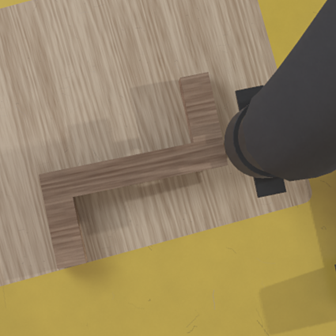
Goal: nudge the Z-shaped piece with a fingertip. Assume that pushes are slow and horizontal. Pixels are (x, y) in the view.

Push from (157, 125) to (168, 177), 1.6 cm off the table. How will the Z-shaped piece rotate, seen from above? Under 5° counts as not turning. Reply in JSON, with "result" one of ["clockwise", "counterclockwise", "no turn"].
{"result": "clockwise"}
